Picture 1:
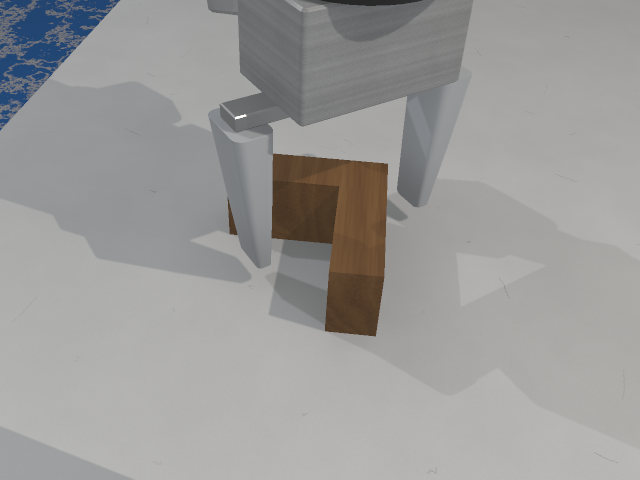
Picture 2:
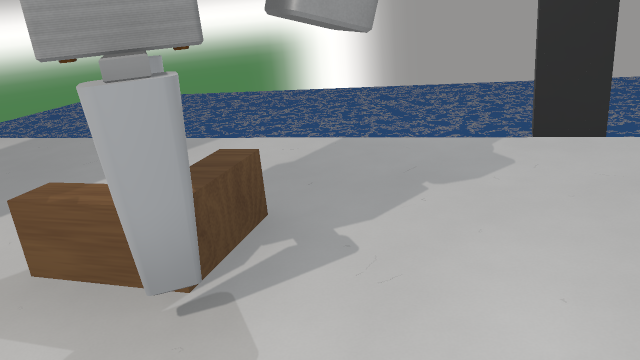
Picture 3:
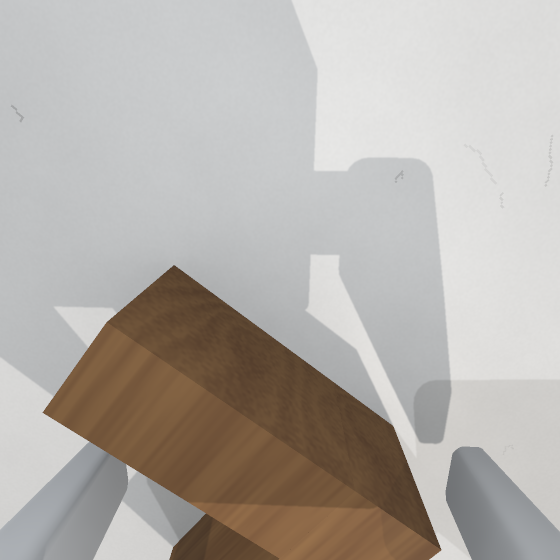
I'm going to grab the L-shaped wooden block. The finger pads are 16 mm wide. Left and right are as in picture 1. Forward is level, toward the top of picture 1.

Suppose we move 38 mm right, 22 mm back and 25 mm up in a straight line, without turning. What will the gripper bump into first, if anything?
The L-shaped wooden block
